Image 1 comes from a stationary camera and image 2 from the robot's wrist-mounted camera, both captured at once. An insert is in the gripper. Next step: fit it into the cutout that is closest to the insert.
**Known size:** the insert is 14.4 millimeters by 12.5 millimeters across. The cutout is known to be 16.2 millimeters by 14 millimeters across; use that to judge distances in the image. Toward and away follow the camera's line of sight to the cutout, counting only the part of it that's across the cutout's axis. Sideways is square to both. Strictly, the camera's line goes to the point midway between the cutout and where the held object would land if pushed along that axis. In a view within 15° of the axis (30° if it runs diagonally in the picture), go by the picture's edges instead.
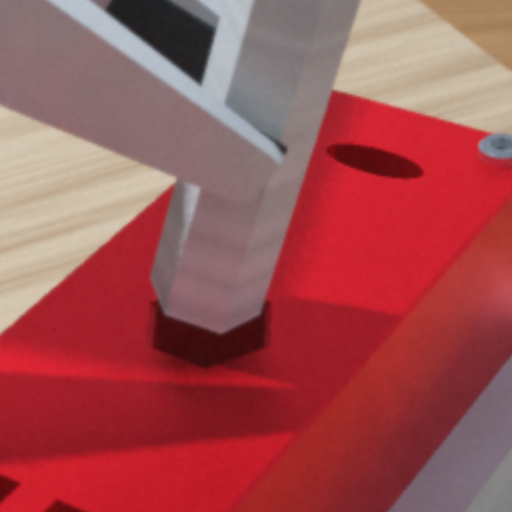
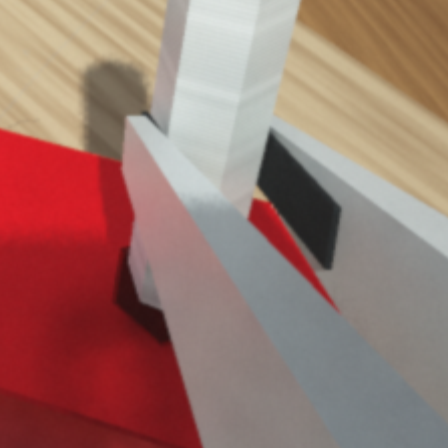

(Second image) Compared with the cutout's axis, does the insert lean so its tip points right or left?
Right
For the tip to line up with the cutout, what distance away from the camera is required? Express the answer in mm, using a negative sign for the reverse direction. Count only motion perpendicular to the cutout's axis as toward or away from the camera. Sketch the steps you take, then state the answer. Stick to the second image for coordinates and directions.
The second image: tip at (177, 279), cutout at (168, 289)
The first image: tip at (204, 295), cutout at (209, 323)
Let g be the gap along the axis, d the offset away from the second image's camera, and s the offset to the right in the second image
s ≈ 0.4 mm
In the second image it looks 2.0 mm out along the axis: 0.49 g + 0.87 d = 2.0
In the first image it looks 3.5 mm out along the axis: 0.79 g - 0.48 d - 0.37 s = 3.5
Solving: g = 4.5 mm, d = -0.2 mm
So: +0.2
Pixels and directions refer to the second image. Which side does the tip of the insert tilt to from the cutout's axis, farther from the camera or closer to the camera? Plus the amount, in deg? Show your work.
If it were straight, the insert would be seen about 30° from end-on
It's seen about 41° from end-on
Its rear end leans 41 - 30 = 11° farther from the camera, so its tip points closer to the camera
So: Closer, 11°
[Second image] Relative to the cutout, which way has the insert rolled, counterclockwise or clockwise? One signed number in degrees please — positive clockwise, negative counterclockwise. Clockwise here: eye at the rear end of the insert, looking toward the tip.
-19
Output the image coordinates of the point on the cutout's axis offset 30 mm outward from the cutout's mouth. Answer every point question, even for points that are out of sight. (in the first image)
(200, 118)
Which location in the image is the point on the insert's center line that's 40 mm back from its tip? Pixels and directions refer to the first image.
(287, 17)
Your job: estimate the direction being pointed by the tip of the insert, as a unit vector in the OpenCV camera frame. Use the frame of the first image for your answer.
[-0.20, 0.79, 0.58]
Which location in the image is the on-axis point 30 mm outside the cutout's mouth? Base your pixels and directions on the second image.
(225, 188)
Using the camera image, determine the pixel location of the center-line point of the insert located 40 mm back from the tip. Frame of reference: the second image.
(219, 62)
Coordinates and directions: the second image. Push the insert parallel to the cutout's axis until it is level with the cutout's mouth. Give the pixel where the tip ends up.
(169, 292)
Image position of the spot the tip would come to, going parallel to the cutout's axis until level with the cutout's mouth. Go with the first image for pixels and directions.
(205, 324)
